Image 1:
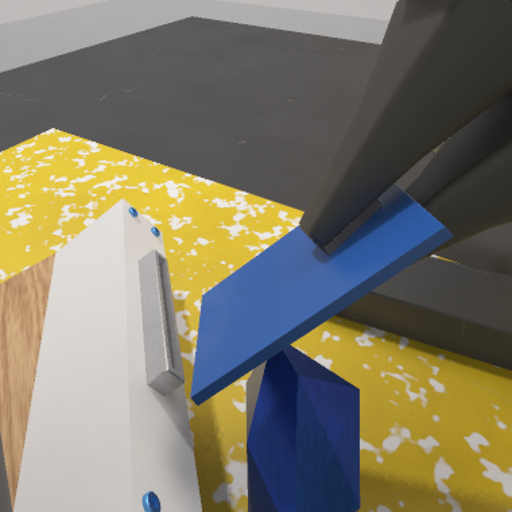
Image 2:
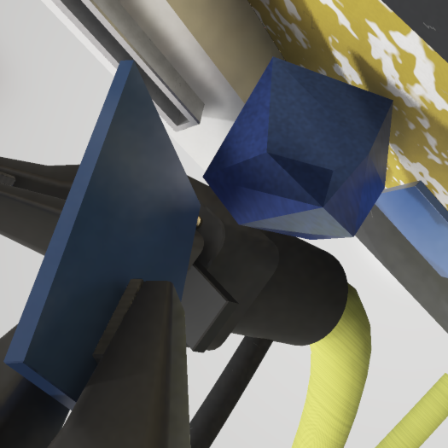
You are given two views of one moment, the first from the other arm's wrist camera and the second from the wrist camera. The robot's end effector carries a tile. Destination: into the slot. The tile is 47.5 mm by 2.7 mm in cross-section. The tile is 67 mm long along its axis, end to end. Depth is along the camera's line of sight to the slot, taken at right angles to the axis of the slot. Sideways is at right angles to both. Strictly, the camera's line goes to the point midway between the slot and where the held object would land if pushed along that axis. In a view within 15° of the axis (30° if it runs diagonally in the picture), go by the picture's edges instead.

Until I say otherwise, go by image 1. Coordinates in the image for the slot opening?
(167, 306)

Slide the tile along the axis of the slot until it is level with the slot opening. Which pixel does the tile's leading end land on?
(173, 359)

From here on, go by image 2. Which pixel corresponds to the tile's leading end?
(166, 142)

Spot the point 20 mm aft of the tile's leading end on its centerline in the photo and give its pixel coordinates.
(149, 206)

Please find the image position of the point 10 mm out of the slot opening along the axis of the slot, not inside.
(102, 76)

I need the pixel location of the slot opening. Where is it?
(114, 48)

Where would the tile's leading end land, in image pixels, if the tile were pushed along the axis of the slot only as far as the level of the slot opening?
(173, 115)

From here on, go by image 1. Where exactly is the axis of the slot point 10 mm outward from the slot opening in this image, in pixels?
(191, 288)

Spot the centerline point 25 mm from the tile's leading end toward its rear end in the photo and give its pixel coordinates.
(272, 291)

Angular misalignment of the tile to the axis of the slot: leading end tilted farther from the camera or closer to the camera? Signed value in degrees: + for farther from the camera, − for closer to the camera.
0.0

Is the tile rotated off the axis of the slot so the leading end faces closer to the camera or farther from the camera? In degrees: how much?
0.0°

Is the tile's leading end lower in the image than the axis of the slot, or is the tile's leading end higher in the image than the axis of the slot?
Lower

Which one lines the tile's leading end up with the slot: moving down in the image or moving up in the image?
Up

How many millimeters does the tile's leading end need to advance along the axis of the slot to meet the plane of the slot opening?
9 mm

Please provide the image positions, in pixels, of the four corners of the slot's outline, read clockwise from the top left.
(157, 254), (164, 260), (180, 373), (171, 367)

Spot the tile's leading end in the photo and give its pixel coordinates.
(199, 341)

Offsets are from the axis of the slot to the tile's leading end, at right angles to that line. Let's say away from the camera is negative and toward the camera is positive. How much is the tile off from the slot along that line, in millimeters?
+16 mm

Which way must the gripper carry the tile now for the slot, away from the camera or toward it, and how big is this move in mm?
Away from the camera, 16 mm.

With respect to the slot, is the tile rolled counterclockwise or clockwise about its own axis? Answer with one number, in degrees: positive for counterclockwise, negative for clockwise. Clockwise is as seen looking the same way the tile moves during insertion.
-19.2
